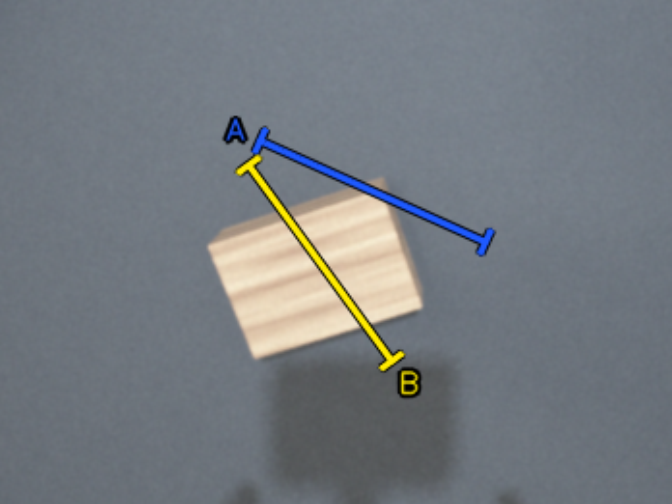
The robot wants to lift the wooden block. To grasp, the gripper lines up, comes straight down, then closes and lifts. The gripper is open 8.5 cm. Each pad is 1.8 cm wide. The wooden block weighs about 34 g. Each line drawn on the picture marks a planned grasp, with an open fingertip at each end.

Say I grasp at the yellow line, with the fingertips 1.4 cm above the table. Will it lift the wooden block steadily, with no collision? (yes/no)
yes
